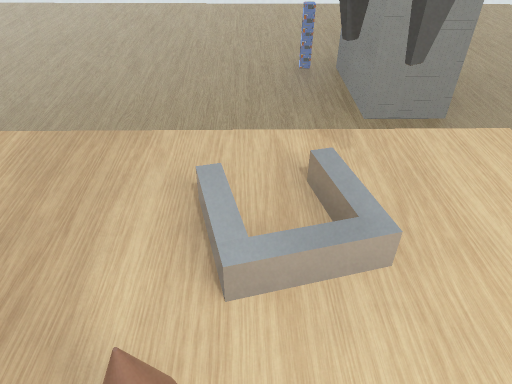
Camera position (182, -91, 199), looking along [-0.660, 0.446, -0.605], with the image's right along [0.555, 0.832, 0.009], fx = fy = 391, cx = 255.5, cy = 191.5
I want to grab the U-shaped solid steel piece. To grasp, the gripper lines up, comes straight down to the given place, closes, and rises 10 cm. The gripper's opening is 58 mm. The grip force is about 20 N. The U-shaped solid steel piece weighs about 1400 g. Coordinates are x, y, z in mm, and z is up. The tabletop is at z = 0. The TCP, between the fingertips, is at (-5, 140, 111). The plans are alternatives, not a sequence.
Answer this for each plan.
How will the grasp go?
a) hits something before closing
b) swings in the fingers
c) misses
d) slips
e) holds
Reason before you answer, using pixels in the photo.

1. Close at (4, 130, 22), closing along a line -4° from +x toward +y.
Open fingertips: (335, 149) and (382, 183)
Their height above the table: 22 mm
Way in: clear.
Between the pads: nothing. They close 5 mm to the side of it.
Answer: c

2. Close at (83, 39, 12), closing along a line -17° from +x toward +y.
Open fingertips: (322, 251) and (366, 325)
Their height above the table: 12 mm
Way in: a finger hits the U-shaped solid steel piece at (316, 227).
Answer: a
